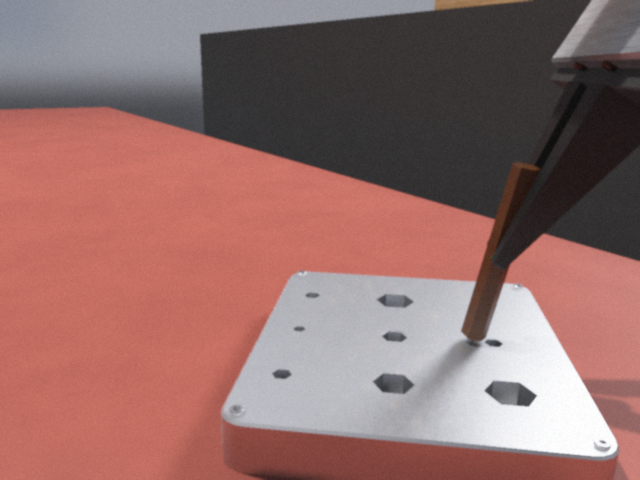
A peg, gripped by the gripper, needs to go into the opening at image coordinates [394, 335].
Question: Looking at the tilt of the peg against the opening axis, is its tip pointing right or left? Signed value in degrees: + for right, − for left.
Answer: -9.9
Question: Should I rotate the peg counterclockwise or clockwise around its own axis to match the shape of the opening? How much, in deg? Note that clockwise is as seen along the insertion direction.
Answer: Counterclockwise, 2.5°
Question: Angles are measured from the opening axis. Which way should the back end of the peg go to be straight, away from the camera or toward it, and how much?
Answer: Away from the camera, 2.8 degrees.
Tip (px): (473, 334)
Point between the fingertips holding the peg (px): (493, 257)
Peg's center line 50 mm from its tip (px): (511, 213)
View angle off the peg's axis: 63.2°
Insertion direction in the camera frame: [-0.01, 0.95, 0.30]
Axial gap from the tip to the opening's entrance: 2.5 mm
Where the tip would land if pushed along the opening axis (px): (472, 340)
